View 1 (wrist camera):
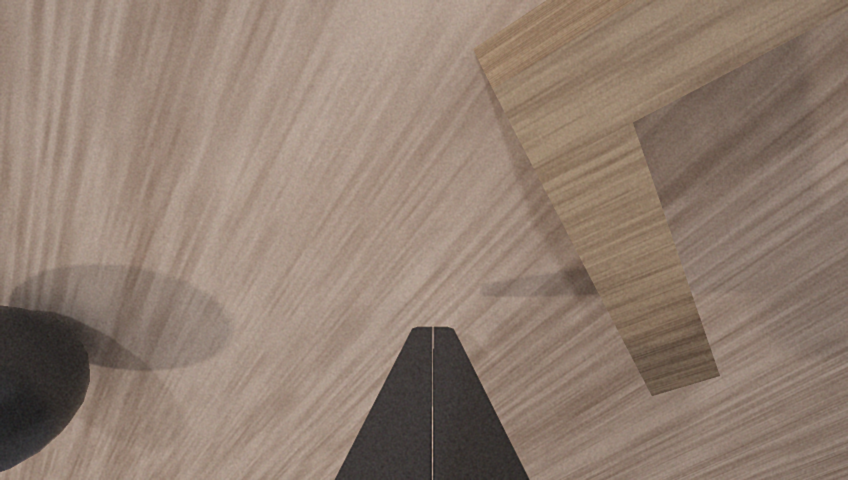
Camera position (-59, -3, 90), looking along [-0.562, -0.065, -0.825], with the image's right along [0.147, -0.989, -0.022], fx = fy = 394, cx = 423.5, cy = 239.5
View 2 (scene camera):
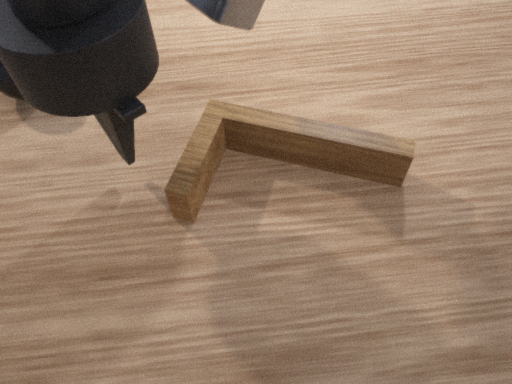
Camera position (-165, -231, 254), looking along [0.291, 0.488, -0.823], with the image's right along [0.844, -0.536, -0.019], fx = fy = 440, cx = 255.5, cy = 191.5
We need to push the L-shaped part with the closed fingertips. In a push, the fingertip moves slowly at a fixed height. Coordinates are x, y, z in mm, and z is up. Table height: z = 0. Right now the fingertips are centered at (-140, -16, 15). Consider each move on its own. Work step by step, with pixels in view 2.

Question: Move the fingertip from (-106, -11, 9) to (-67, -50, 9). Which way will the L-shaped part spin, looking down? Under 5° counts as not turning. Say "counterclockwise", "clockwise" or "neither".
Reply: Center of mass: (271, 150)
Path: (170, 139) to (242, 151)
Looking along the push, its line passes 1 mm left of the center of mass.
That leaves almost no lever to turn it.
Answer: neither

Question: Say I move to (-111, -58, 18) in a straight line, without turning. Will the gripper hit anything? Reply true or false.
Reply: Path of the gripper's tip: (128, 159) to (191, 178)
Height above the table: 15 mm to 18 mm
After 34 mm, a finger hits the L-shaped part at (178, 163).
Answer: true

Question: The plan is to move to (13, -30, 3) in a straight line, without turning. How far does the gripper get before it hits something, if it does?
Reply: Path of the gripper's tip: (128, 159) to (313, 98)
Height above the table: 15 mm to 3 mm
After 43 mm, a finger hits the L-shaped part at (196, 126).
Answer: About 43 mm
